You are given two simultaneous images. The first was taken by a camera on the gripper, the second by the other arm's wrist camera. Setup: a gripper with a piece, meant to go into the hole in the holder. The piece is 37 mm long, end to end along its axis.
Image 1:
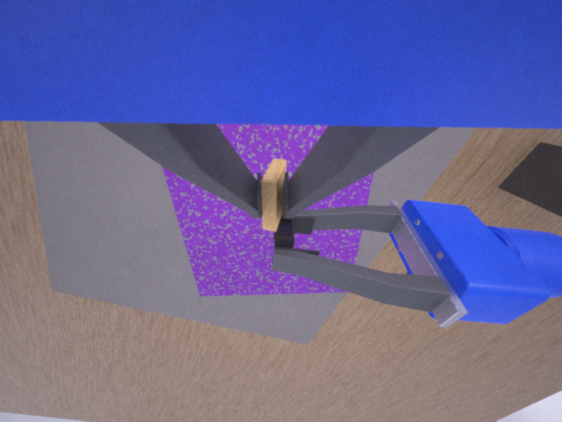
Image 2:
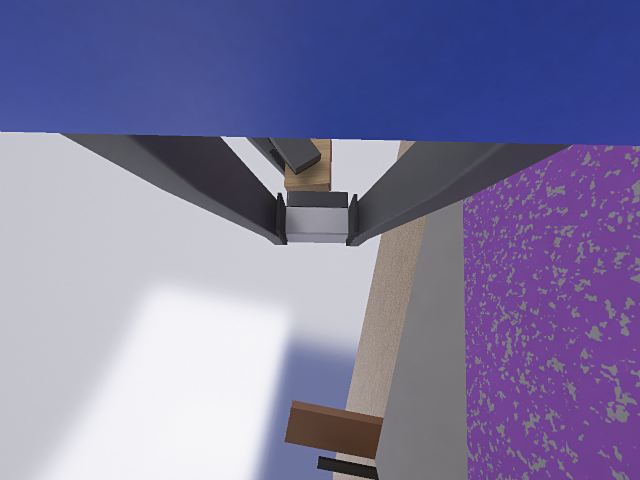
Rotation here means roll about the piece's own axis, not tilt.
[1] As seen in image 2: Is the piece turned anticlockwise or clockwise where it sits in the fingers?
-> anticlockwise
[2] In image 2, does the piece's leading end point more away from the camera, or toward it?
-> toward
